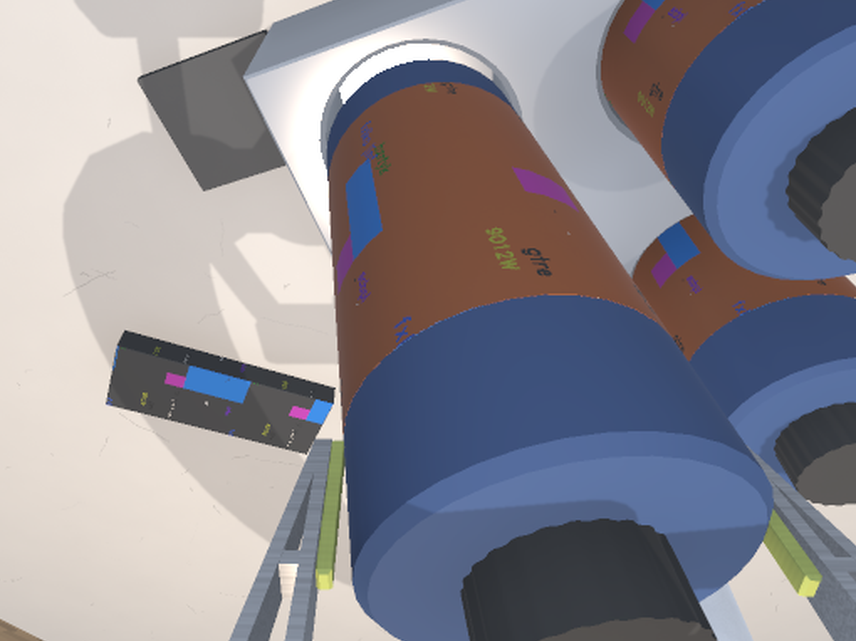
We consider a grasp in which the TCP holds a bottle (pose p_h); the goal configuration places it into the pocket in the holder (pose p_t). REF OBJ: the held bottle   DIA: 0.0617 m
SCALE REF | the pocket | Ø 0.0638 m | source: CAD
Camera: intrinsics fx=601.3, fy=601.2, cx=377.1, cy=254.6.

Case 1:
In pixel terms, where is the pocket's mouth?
(420, 142)
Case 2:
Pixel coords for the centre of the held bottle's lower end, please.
(422, 152)
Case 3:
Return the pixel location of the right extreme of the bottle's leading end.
(510, 138)
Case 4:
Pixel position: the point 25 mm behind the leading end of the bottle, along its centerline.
(435, 192)
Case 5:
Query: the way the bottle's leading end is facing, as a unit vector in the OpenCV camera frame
[-0.10, -0.60, 0.80]
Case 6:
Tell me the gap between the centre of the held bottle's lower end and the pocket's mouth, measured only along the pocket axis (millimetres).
8.2 mm
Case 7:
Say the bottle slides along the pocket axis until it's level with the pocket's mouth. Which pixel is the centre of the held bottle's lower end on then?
(421, 141)
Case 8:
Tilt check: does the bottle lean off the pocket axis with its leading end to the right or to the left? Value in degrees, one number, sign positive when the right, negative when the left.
-7
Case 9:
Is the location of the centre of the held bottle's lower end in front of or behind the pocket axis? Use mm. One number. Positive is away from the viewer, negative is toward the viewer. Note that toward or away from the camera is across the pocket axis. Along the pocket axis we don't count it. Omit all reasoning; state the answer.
-0.4
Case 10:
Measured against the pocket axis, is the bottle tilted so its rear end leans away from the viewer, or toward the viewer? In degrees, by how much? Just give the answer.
Away, 1 degree
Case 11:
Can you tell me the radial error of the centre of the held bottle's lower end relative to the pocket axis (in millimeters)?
0.4 mm
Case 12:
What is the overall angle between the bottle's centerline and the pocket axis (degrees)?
7 degrees
